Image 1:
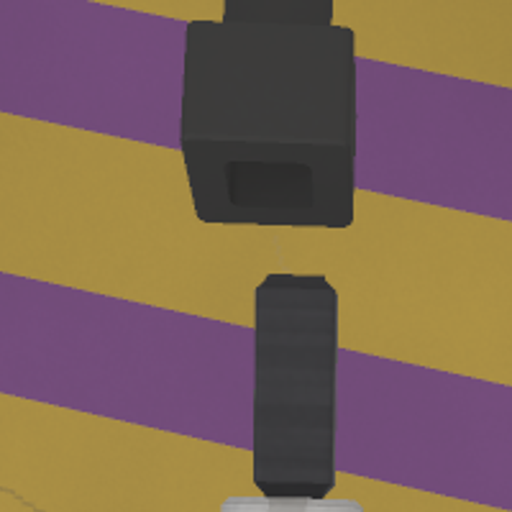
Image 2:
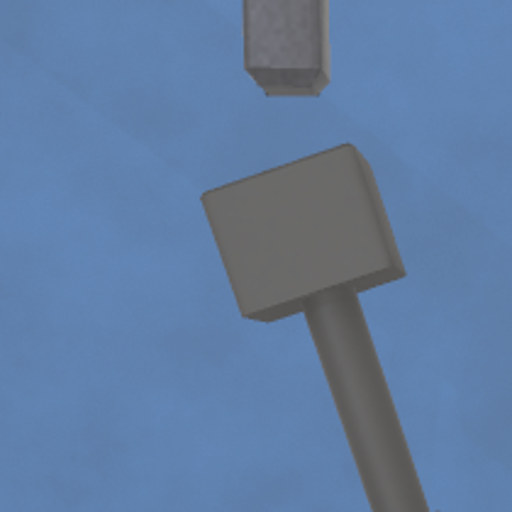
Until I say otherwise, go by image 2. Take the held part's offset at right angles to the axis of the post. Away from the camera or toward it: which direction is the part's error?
Toward the camera.
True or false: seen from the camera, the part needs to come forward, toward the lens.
False
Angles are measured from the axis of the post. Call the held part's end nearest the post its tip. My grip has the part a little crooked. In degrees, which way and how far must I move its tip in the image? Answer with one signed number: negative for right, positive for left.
-18°
